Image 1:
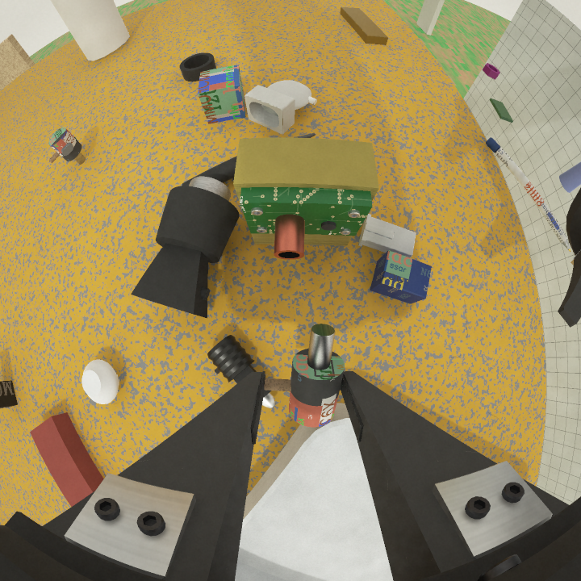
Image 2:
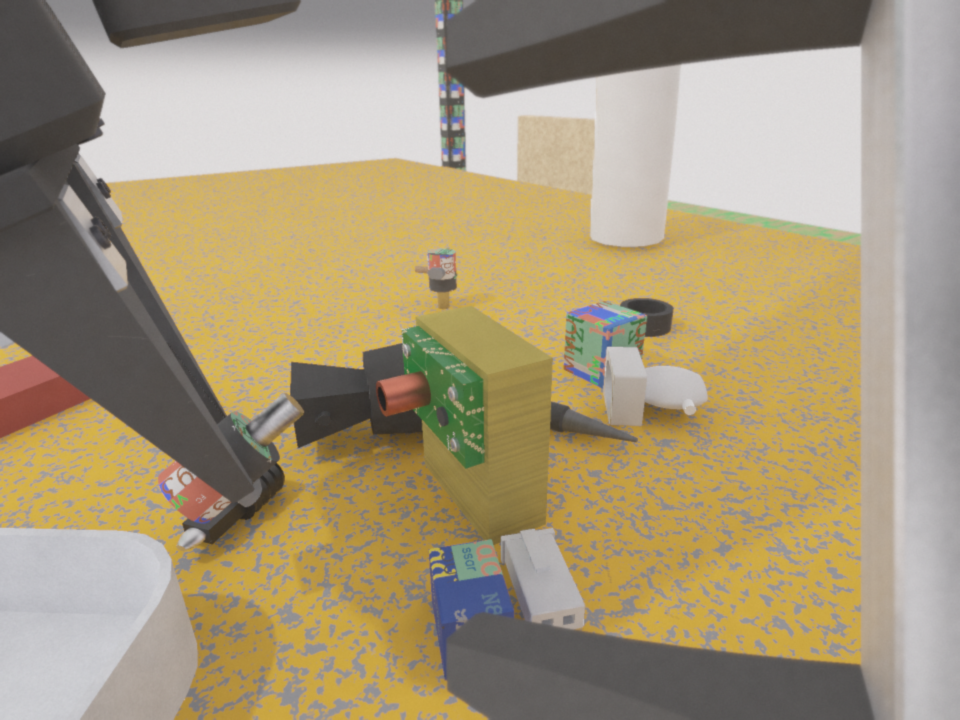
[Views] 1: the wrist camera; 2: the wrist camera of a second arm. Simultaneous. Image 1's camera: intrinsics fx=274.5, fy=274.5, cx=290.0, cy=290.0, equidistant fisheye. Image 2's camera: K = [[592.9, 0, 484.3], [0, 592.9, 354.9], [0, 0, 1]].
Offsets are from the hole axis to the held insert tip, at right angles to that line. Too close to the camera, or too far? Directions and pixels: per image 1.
Too close.

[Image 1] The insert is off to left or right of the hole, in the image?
Right

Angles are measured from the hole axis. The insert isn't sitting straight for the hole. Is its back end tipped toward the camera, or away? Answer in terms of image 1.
Away

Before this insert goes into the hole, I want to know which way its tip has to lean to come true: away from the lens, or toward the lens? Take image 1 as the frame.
Away from the lens

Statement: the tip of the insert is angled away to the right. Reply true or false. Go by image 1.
true
